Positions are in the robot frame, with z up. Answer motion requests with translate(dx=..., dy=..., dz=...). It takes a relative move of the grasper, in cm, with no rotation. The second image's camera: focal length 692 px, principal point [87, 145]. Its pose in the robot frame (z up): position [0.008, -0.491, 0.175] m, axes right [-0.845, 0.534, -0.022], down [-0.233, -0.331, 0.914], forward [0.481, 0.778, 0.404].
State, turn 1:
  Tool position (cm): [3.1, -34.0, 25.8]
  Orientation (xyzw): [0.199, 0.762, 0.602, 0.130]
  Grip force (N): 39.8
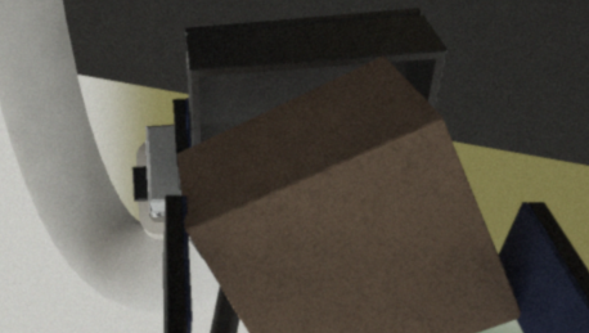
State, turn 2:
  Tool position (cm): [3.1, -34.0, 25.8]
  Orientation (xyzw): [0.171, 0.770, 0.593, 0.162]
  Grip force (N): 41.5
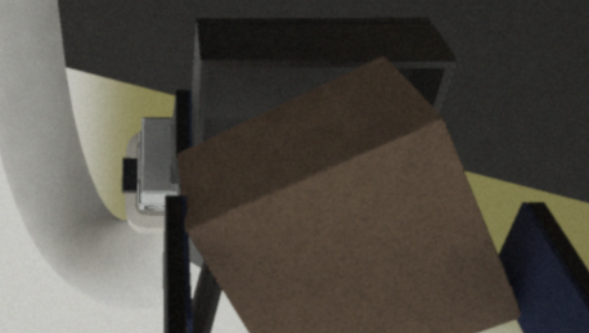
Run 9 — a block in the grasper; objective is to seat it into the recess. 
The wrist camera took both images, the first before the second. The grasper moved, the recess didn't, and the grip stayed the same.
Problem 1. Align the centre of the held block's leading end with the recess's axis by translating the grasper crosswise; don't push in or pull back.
translate(dx=0.0, dy=0.1, dz=0.3)

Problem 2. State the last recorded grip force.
41.5 N

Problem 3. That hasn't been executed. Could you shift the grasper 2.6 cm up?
translate(dx=0.0, dy=0.0, dz=2.6)
